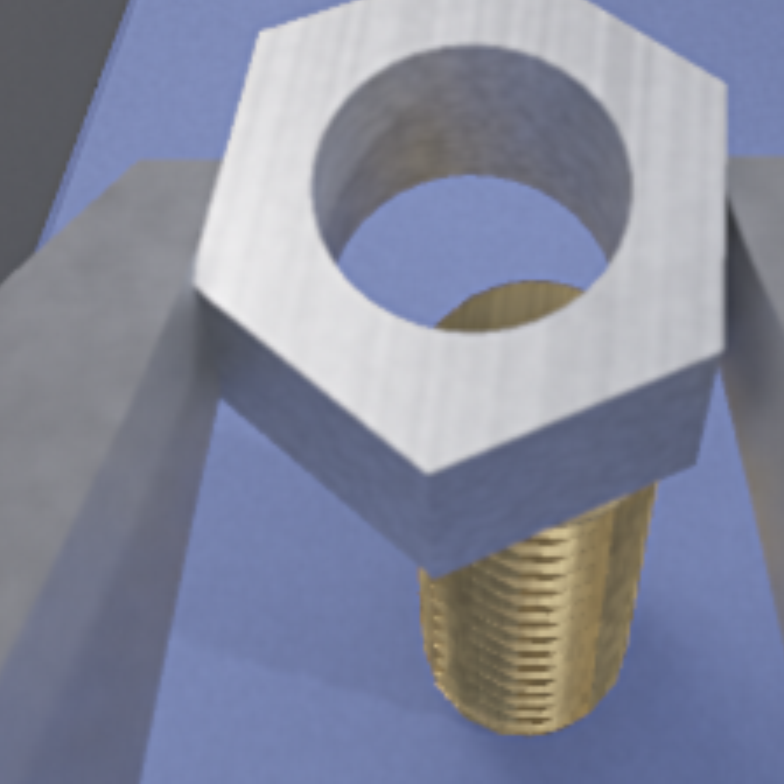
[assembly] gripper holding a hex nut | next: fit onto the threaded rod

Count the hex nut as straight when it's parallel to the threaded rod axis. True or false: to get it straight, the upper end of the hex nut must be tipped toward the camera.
False
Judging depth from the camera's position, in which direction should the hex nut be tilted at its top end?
Away from the camera's position
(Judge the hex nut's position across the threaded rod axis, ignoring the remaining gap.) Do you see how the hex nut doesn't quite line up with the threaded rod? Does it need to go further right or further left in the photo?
It needs to go further right.
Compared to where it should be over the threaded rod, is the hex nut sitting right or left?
left
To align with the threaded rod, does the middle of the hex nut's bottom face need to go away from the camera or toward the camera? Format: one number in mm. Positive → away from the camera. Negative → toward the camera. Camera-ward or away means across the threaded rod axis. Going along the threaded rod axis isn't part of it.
-0.2
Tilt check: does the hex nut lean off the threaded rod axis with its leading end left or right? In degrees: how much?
right, 0.5 degrees
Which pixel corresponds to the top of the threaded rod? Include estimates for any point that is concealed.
[539, 392]
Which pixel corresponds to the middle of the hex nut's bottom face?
[472, 304]
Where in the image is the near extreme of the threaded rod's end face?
[536, 523]
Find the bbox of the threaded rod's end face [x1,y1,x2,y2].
[413, 276, 665, 523]
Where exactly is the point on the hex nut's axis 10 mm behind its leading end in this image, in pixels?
[471, 181]
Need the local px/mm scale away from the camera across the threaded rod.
21.4
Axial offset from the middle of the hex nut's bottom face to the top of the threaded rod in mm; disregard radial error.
7.1 mm
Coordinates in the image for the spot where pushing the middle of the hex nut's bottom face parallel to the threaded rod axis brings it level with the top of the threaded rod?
[471, 384]
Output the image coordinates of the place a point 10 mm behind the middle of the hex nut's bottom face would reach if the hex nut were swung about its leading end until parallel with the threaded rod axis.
[474, 172]
